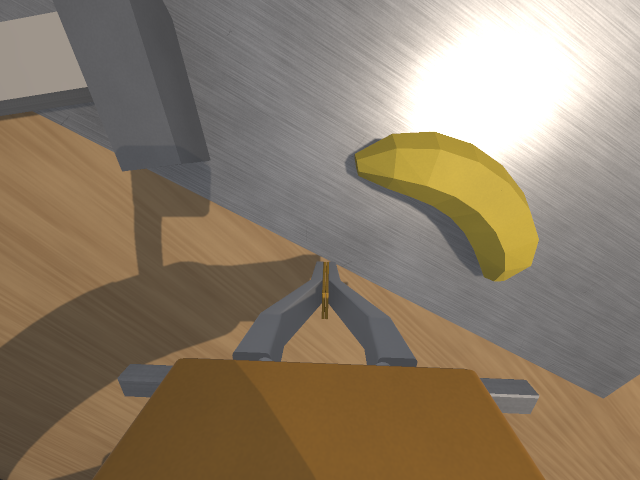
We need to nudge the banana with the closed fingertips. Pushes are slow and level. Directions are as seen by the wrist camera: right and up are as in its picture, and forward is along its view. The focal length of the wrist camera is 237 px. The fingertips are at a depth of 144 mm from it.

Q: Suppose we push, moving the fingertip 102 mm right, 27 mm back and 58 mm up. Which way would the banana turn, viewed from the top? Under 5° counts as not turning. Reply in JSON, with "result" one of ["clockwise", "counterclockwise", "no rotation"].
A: {"result": "clockwise"}
